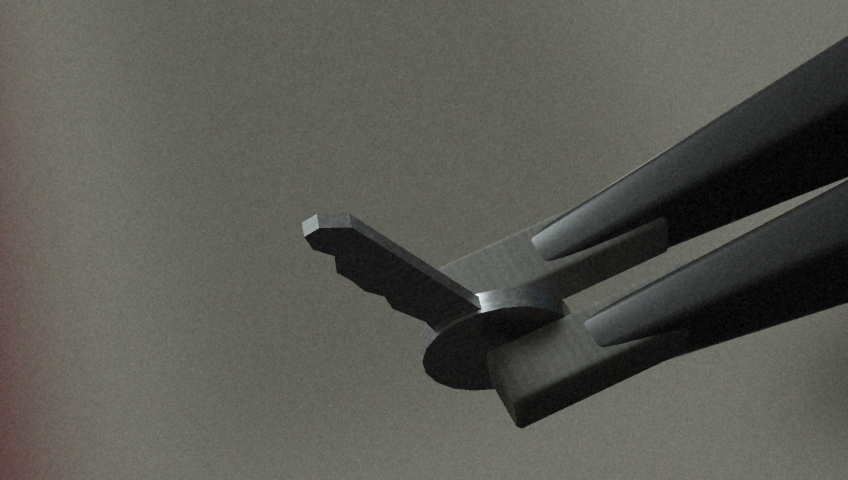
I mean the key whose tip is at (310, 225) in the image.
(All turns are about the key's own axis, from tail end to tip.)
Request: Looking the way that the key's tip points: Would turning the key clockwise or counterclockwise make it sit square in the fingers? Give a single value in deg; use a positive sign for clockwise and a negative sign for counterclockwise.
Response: 13

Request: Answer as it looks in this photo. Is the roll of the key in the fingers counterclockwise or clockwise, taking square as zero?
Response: Clockwise
